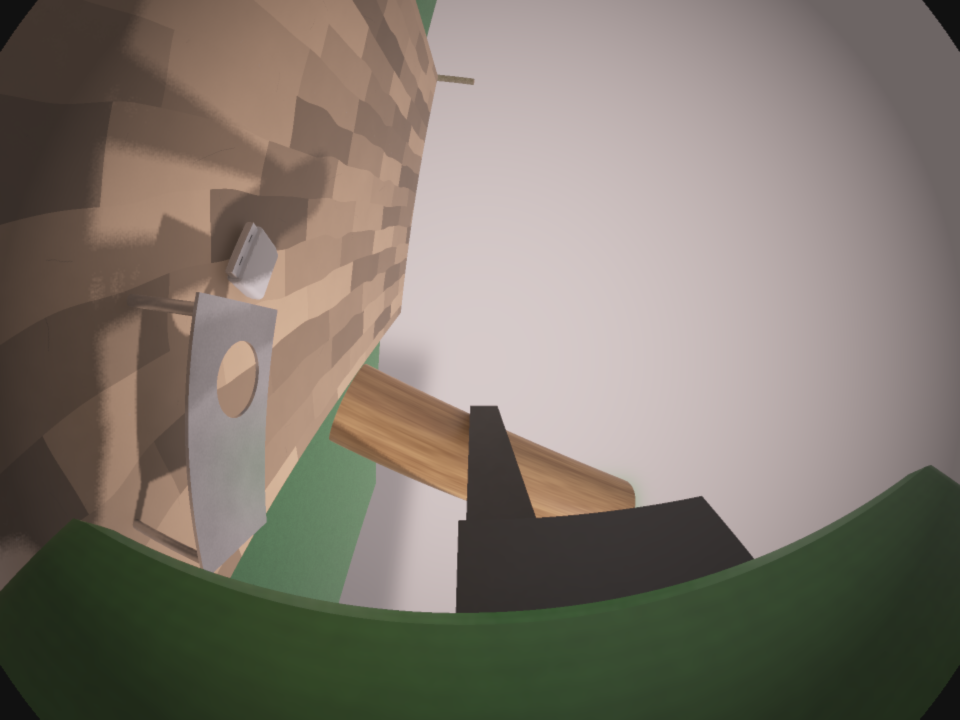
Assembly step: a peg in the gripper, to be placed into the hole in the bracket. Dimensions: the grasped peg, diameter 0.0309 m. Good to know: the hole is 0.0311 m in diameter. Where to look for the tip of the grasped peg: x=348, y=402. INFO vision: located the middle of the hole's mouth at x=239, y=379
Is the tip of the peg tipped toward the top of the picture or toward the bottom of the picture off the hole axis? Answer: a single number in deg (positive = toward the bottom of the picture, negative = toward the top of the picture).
-16

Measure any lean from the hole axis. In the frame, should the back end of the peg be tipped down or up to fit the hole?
up

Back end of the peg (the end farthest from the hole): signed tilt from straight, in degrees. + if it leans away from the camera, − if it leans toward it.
8°

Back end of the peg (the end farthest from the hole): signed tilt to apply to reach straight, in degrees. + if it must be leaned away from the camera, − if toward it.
-8°

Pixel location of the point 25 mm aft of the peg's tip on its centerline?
x=409, y=431

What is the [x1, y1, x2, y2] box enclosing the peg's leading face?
[329, 363, 366, 440]

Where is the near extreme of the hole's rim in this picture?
x=218, y=374

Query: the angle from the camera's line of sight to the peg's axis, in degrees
83°

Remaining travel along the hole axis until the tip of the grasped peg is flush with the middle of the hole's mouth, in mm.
48 mm

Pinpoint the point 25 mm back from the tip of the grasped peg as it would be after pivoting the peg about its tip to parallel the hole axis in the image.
x=415, y=413

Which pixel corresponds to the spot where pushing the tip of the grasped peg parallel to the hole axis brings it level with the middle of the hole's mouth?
x=239, y=379
